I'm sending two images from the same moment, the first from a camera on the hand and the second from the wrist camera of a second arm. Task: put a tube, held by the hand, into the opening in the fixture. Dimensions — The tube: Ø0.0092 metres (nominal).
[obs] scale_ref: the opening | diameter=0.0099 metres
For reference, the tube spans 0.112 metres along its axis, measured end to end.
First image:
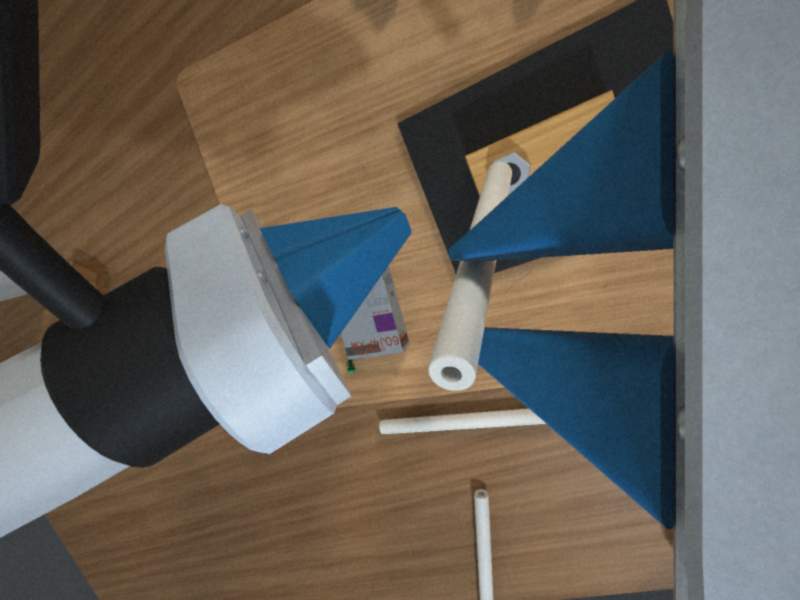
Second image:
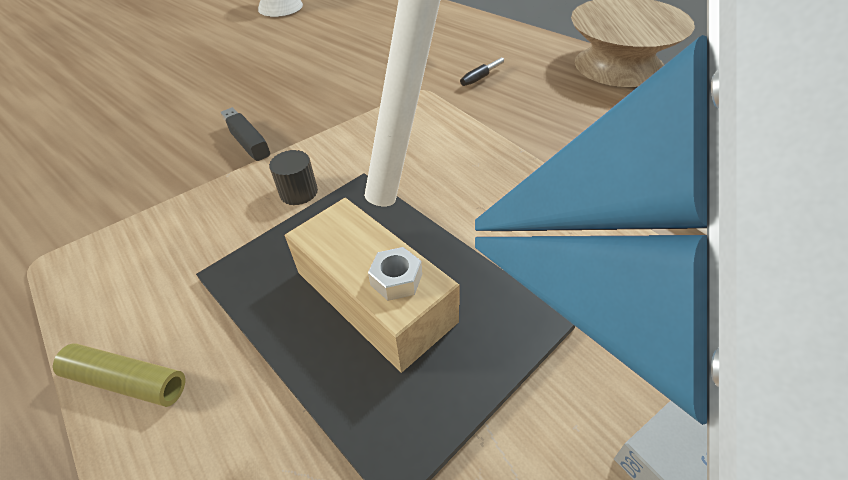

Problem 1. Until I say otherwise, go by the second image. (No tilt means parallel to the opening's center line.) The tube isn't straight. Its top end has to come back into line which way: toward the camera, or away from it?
toward

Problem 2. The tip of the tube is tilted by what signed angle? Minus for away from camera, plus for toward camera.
+7.0°

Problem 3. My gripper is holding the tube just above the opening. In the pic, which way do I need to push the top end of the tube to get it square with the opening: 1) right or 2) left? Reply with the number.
2

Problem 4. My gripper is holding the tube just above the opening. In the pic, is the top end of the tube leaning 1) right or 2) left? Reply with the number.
1

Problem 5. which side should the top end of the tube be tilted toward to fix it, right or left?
left

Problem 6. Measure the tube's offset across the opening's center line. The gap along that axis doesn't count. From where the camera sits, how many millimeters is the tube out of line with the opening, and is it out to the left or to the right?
1 mm, to the left
